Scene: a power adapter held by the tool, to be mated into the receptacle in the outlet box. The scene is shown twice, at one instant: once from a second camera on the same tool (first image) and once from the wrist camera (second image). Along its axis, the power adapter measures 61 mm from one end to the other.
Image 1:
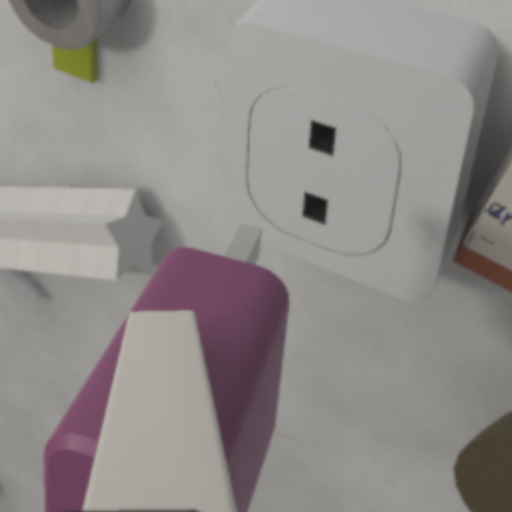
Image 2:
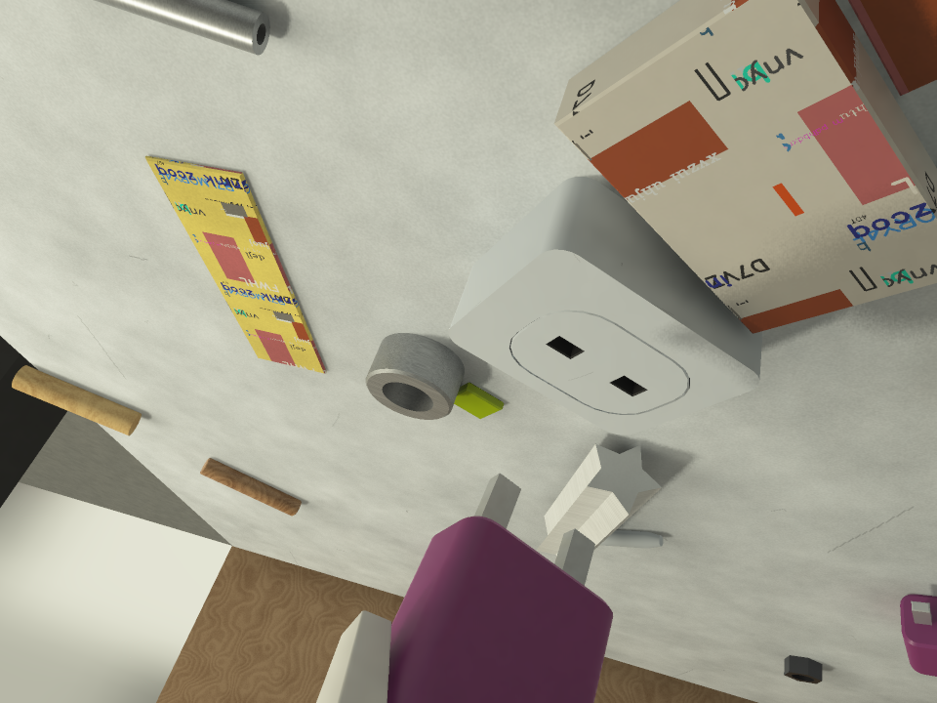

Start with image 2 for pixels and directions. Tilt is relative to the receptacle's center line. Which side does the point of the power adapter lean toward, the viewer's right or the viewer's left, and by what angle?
The viewer's right, 4.4°

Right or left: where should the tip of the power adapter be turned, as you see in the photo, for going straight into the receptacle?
left

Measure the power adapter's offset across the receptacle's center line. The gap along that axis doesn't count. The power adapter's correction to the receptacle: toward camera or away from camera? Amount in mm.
Away from camera, 5.7 mm.

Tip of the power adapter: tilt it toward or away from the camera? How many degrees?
Toward, 13.3°

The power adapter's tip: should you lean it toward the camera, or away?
toward

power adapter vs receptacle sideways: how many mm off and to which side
5.0 mm, left

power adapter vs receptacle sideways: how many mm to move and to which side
5.0 mm, right
